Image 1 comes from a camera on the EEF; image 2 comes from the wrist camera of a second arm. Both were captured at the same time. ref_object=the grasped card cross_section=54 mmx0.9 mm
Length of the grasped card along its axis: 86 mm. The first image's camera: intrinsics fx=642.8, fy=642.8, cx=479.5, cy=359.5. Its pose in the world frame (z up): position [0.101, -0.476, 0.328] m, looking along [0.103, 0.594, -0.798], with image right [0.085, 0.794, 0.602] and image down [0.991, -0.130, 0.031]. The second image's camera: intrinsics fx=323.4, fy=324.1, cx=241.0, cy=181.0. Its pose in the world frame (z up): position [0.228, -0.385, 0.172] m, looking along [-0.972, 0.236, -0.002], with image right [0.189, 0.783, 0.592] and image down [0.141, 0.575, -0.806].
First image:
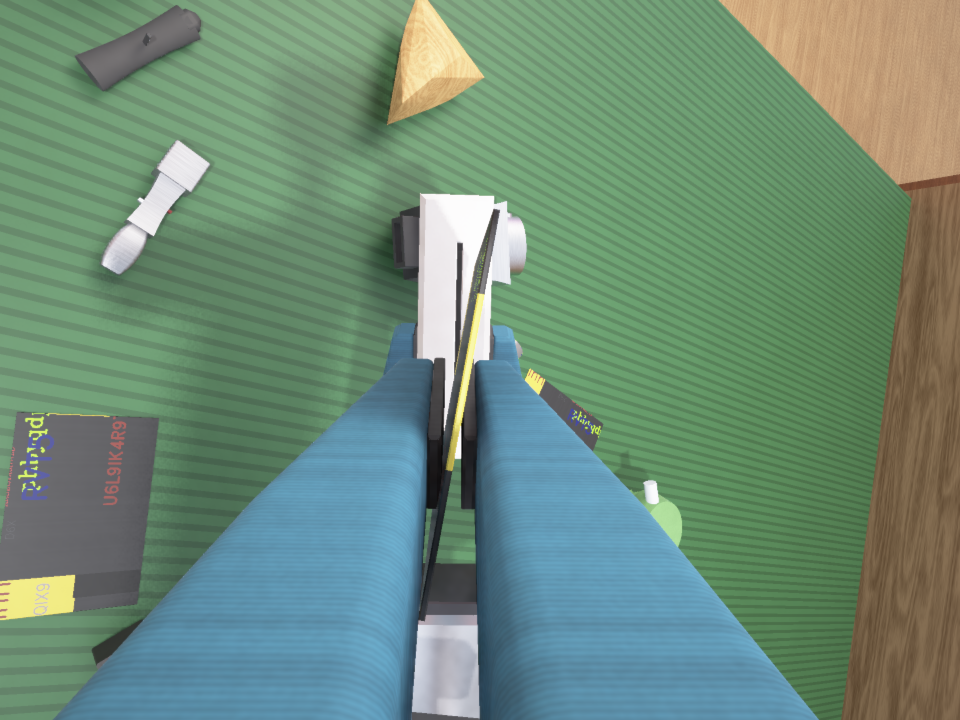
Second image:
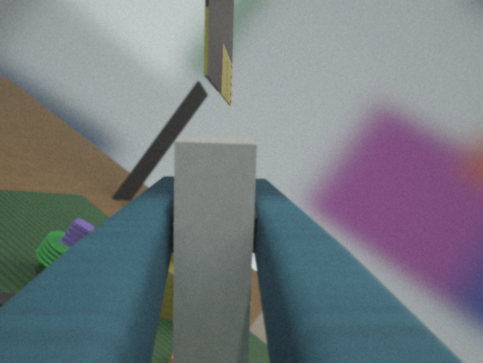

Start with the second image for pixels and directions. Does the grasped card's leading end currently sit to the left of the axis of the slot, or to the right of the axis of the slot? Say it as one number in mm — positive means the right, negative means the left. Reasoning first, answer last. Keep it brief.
Leading end at (220, 94), slot at (219, 136)
Gap along the axis ≈ 13.4 mm
Pushed straight in, it lands at (219, 136)
Its miss has a component of 0.3 px to the right
Scale that way ≈ 2.93 px/mm
Offset = 0.3 / 2.93 = 0.1 mm
Answer: +0.1
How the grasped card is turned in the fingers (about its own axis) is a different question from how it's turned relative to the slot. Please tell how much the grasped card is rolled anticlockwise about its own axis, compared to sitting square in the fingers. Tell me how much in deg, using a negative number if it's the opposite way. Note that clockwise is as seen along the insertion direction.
-9
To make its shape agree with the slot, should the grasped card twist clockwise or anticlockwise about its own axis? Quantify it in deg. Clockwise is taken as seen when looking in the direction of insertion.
Anticlockwise, 9°
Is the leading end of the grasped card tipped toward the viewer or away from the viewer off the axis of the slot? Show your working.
Leading end at (220, 94)
20 mm back along its center line: (222, 31)
If it were straight, that would be at (222, 30)
The difference has a component of 0.7 px away from the viewer
At about 1.01 px/mm, that's 0.7 / 1.01 = 0.7 mm
Its rear end leans asin(0.7 / 20) = 2° that way, so its leading end points toward the viewer
Answer: Toward
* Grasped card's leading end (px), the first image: (457, 368)
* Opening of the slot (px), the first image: (457, 340)
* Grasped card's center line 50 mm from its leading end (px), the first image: (457, 388)
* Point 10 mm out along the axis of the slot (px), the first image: (457, 343)
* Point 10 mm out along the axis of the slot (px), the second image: (220, 107)
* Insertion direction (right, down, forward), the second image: [-0.03, 0.99, 0.14]
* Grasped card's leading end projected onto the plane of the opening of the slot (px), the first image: (457, 362)
